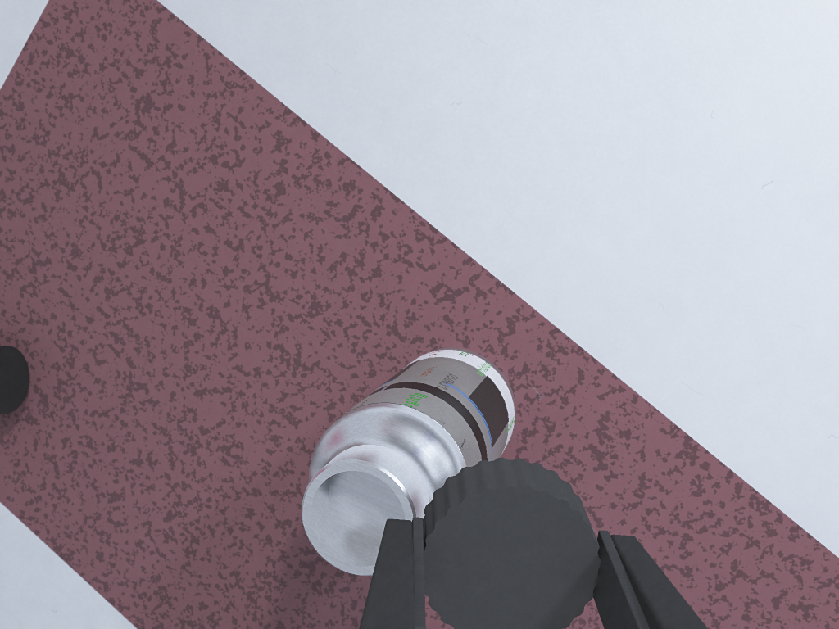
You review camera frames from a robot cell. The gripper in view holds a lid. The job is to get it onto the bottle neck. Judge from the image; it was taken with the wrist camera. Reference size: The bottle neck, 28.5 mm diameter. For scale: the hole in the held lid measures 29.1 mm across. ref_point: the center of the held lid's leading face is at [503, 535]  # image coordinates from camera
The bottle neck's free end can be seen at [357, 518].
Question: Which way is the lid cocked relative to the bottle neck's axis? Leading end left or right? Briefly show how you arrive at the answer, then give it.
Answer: Leading end at [503, 535]
10 mm back along its center line: [509, 561]
If it were straight, that would be at [494, 555]
The difference has a component of 14.1 px right
At about 5.12 px/mm, that's 14.1 / 5.12 = 2.8 mm
Its rear end leans asin(2.8 / 10) = 16° that way, so its leading end points left
Answer: Left
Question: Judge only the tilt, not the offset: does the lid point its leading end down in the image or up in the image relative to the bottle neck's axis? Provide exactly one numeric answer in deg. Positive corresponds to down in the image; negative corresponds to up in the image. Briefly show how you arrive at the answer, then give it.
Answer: Leading end at [503, 535]
10 mm back along its center line: [509, 561]
If it were straight, that would be at [494, 555]
The difference has a component of 5.1 px down in the image
At about 4.84 px/mm, that's 5.1 / 4.84 = 1.1 mm
Its rear end leans asin(1.1 / 10) = 6° that way, so its leading end points up in the image
Answer: -6
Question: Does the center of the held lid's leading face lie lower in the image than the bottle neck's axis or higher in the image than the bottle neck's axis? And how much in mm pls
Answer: 6.2 mm higher
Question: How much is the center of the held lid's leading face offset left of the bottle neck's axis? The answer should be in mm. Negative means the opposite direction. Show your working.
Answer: Leading end at [503, 535], bottle neck at [357, 518]
Gap along the axis ≈ 14.3 mm
Pushed straight on, it lands at [515, 509]
Its miss has a component of 158.6 px right
Scale that way ≈ 4.3 px/mm
Offset = 158.6 / 4.3 = 36.9 mm
Answer: -36.9
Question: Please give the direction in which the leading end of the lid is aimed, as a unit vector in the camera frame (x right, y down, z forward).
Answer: [-0.01, -0.27, 0.96]
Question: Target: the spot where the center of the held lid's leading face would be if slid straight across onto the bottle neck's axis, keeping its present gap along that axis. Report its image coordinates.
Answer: [335, 543]
